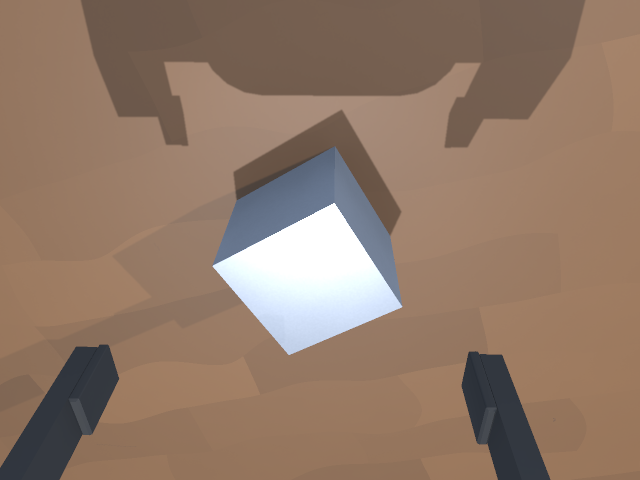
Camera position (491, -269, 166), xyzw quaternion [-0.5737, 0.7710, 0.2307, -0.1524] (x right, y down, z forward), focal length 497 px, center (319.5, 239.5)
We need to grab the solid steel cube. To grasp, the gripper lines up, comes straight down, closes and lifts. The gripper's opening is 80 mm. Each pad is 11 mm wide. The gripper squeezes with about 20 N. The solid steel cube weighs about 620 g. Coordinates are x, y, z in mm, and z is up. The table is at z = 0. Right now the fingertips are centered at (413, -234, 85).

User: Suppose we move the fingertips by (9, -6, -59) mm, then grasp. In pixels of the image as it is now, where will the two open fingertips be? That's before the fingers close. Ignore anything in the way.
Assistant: (186, 200) and (438, 203)

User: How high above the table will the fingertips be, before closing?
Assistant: 26 mm

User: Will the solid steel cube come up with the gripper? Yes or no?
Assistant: No
